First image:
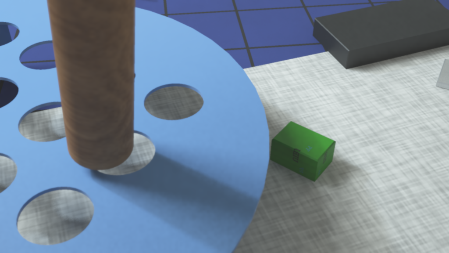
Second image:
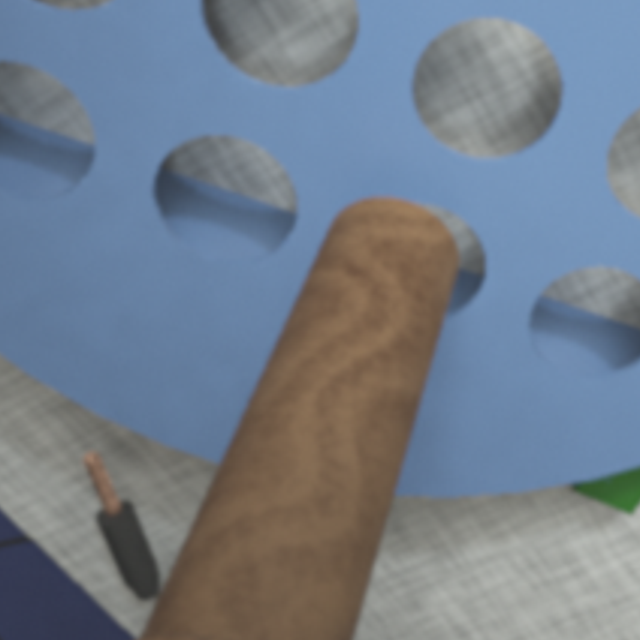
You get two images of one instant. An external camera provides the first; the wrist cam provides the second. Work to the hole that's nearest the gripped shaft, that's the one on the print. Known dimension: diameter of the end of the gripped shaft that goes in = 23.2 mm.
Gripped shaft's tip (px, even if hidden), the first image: (101, 146)
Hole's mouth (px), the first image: (121, 151)
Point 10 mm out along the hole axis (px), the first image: (118, 130)
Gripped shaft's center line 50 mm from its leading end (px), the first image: (94, 42)
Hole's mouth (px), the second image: (417, 265)
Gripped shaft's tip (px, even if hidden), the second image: (395, 246)
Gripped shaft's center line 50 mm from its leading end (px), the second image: (315, 461)
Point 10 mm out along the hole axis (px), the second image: (413, 293)
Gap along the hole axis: 4.3 mm
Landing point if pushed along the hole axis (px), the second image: (397, 235)
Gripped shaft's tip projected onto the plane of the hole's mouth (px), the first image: (102, 155)
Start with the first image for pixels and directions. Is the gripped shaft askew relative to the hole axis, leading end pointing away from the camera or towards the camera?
Away
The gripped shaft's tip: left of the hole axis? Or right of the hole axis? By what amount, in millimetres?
Left, 6.9 mm
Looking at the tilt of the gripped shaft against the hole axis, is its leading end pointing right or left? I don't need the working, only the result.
Left
